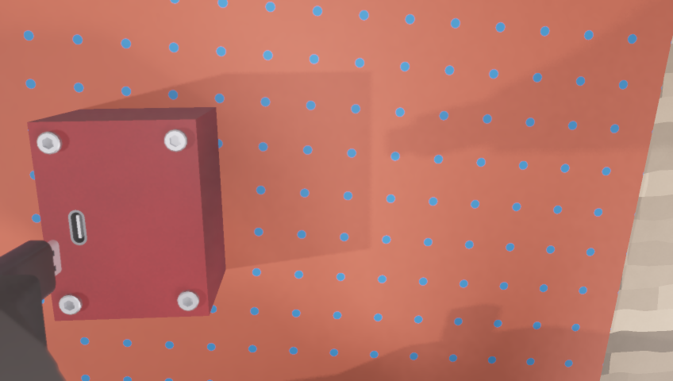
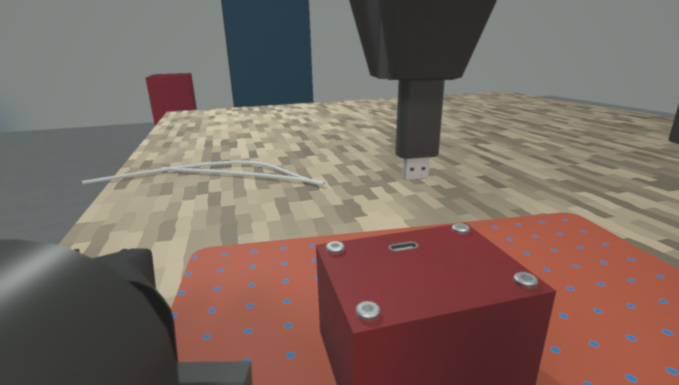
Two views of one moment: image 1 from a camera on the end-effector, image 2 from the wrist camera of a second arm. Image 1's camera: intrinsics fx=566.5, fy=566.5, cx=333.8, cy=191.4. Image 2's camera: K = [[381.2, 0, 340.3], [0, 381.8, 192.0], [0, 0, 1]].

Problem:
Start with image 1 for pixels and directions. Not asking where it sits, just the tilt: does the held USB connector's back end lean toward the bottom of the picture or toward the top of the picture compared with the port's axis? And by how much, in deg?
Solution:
2 degrees up

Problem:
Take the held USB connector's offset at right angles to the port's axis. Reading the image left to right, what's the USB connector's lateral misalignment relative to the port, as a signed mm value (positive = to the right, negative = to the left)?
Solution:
+4.5 mm

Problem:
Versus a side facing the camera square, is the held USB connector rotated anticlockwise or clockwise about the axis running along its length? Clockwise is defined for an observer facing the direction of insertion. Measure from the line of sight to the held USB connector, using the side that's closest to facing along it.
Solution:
clockwise

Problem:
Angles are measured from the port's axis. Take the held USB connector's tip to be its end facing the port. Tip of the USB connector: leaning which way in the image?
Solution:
Right

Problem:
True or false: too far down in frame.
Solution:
False

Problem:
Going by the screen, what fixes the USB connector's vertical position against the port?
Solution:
Bring it lower
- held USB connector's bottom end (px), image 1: [55, 256]
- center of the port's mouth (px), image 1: [77, 227]
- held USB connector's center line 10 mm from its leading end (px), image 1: [33, 271]
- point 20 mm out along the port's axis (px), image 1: [46, 251]
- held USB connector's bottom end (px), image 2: [415, 178]
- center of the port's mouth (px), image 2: [403, 246]
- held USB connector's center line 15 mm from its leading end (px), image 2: [418, 128]
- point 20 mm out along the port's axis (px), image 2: [406, 190]
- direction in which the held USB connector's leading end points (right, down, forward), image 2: [0.00, 0.95, 0.32]
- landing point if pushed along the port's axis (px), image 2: [411, 252]
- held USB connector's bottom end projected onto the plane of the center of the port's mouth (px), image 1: [94, 224]
